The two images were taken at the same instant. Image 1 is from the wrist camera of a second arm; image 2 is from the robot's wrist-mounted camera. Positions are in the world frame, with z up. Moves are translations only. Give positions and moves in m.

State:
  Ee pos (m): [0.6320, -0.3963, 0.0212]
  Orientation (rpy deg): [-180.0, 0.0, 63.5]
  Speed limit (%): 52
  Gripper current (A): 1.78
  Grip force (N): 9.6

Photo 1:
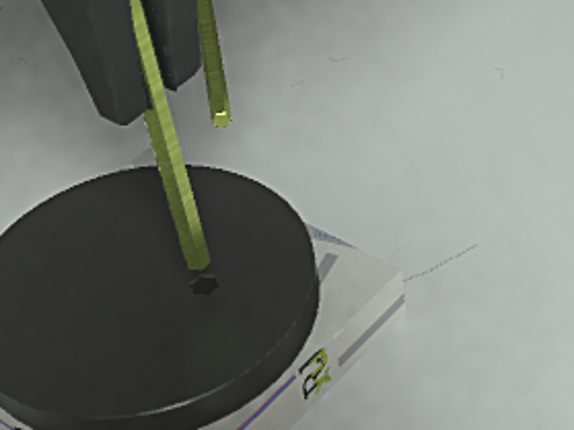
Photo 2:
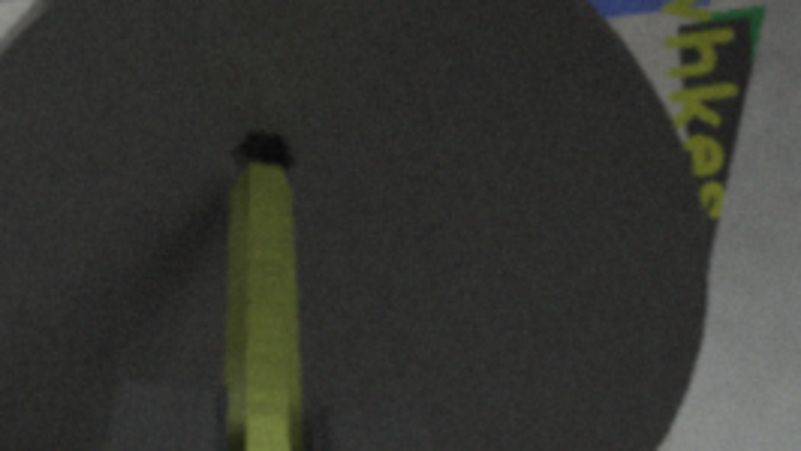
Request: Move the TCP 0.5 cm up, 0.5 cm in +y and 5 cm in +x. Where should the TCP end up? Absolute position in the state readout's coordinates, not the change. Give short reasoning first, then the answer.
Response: Now at [0.6320, -0.3963, 0.0212]
Move by [0.0500, 0.0050, 0.0050]
x: 0.6320 + 0.0500 = 0.6820
y: -0.3963 + 0.0050 = -0.3913
z: 0.0212 + 0.0050 = 0.0262
Final answer: [0.6820, -0.3913, 0.0262]
